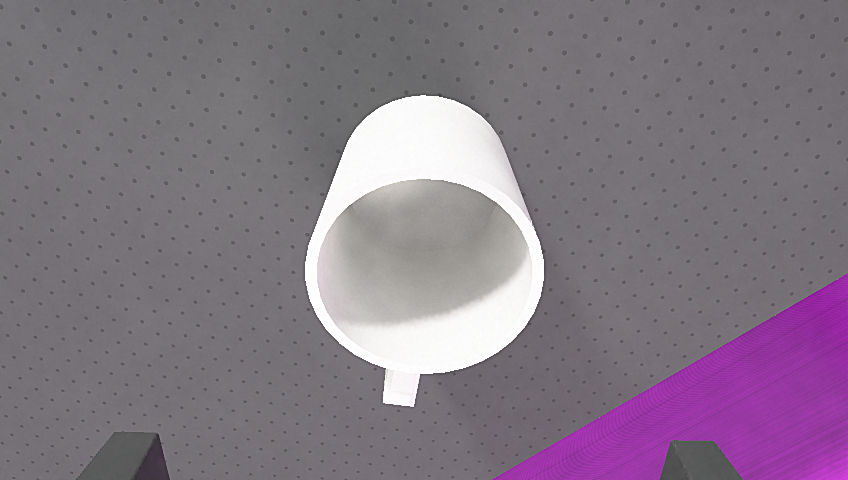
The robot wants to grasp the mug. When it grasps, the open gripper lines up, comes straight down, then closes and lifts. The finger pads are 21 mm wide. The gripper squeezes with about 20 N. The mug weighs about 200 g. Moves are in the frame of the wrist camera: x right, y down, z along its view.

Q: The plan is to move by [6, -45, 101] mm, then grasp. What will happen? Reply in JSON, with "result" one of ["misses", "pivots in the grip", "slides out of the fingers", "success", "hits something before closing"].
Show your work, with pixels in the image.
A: Open fingertips: [301, 245] and [570, 250]
Their height above the table: 50 mm
Way in: clear.
The fingers overlap it by 37 mm from their tips.
Width at the pads: 75 mm
Once gripped, the pads press on it head-on.
Weight: about 200 g
Center of mass: [422, 228], 2 mm horizontally from the middle of where it's gripped
The pads can hold that.
Answer: {"result": "success"}

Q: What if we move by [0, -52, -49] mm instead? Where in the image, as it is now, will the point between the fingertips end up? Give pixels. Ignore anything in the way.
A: [408, 207]
